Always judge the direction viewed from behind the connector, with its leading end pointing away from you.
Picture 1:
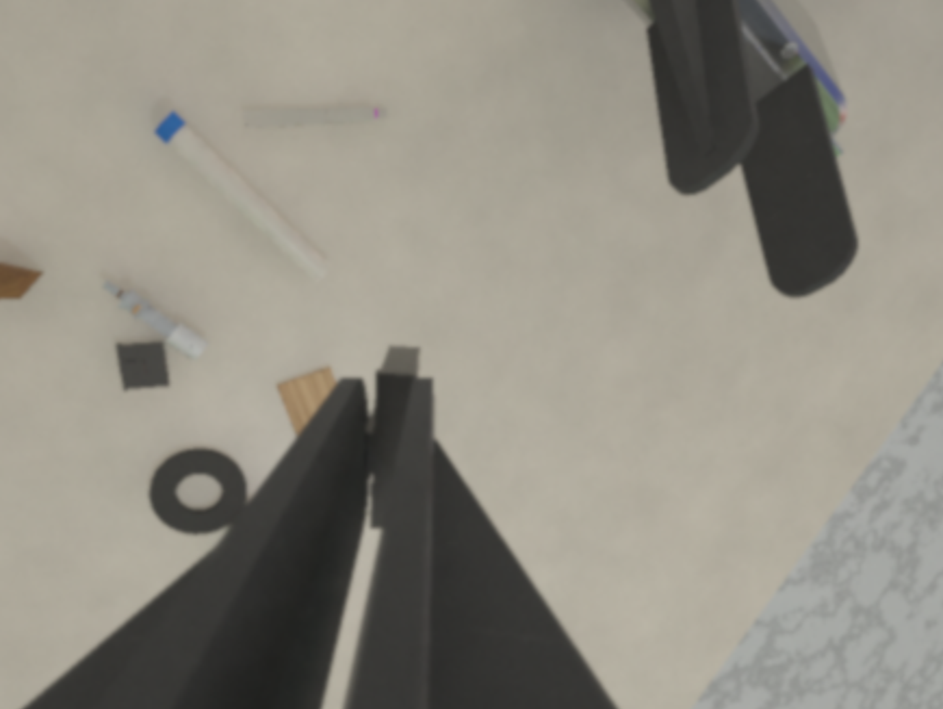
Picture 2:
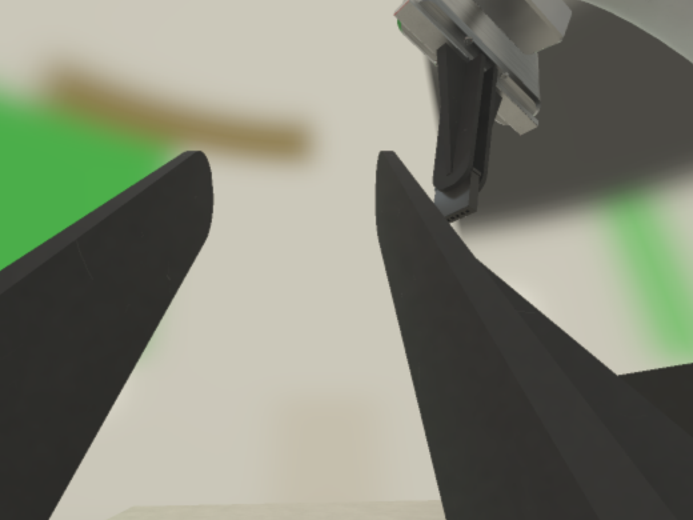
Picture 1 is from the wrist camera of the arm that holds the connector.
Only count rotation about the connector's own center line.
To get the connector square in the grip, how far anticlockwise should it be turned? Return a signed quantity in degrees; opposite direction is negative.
4
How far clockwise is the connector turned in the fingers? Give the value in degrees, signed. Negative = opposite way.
4
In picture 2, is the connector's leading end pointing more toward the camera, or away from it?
toward
